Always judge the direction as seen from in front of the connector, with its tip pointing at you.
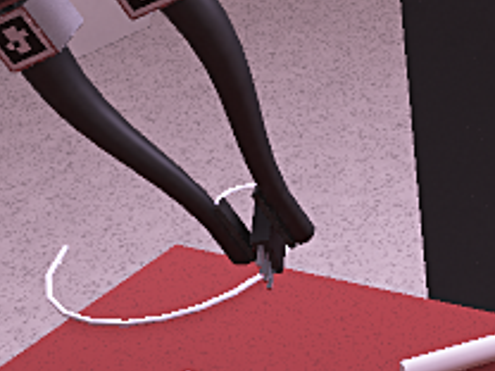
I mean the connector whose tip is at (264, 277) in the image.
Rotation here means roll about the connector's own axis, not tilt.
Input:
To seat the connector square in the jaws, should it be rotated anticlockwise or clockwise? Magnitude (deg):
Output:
Anticlockwise, 22 degrees
